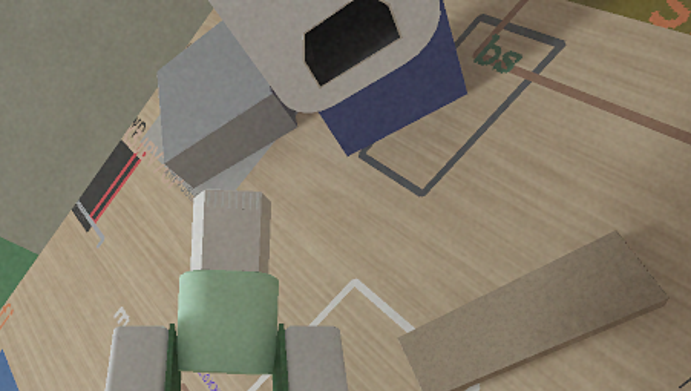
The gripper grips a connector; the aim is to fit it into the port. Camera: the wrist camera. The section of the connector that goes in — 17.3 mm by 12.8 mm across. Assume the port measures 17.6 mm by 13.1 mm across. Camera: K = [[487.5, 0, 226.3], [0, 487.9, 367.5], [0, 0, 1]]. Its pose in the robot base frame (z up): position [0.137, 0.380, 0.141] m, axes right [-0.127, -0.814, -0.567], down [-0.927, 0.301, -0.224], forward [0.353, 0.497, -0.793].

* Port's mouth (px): (347, 39)
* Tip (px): (232, 201)
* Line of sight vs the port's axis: 40 degrees
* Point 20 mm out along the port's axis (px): (366, 115)
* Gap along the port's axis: 0.0201 m
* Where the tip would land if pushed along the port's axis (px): (223, 132)

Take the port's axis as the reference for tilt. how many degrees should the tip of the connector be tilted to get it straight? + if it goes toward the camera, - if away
-15°

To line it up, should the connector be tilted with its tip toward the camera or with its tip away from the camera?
Tilt it 15° with its tip away from the camera.

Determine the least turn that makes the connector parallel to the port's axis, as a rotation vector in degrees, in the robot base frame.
[0, 10, 17]

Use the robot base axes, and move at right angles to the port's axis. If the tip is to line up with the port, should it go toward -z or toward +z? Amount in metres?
+z, 0.0029 m

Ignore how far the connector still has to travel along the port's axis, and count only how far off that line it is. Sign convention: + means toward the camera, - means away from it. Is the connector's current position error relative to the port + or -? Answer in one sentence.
The error is -.

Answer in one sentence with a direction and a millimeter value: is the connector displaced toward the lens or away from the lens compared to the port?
It is displaced 13.8 mm away from the lens.

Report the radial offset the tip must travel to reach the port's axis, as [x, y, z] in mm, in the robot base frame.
[-1.0, -32.4, 2.9]

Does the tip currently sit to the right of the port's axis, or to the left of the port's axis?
Left

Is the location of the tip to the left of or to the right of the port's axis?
Left

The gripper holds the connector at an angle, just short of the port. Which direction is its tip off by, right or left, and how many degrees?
Right, 12 degrees

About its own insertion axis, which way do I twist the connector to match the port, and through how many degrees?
Counterclockwise, through 35 degrees.

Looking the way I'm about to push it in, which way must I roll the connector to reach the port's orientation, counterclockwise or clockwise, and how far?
Counterclockwise, 35°.
